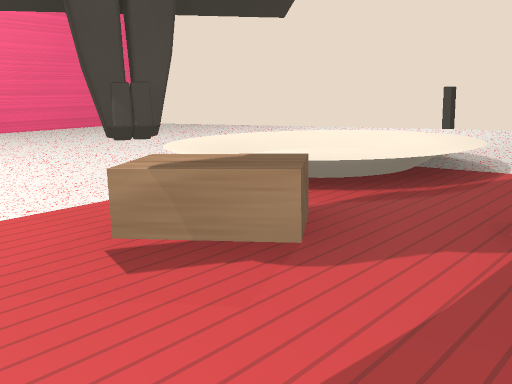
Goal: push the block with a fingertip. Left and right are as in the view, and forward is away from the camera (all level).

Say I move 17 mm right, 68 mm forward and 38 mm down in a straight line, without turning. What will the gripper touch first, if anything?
The block
